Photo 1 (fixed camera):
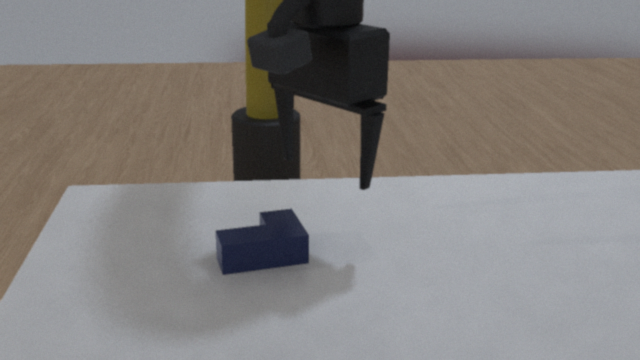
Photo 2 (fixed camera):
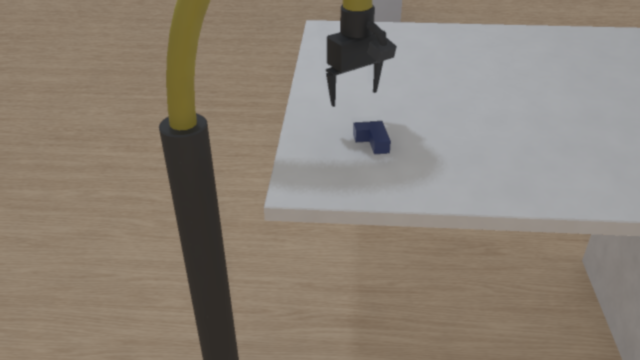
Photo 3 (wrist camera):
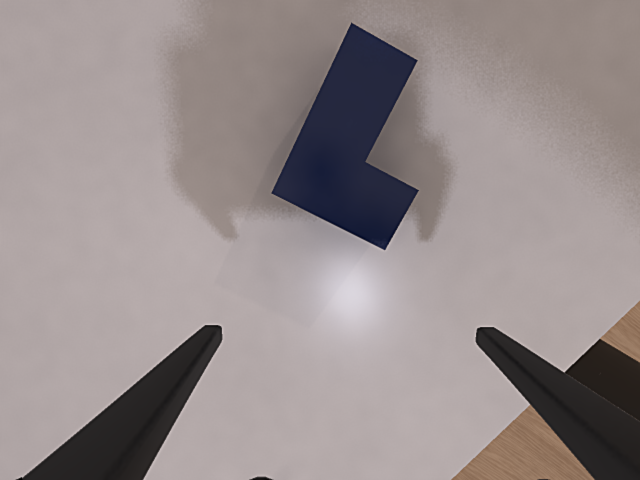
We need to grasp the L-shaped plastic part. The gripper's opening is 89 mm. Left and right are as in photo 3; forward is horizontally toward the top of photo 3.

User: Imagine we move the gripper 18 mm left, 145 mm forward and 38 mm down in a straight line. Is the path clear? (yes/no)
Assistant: yes
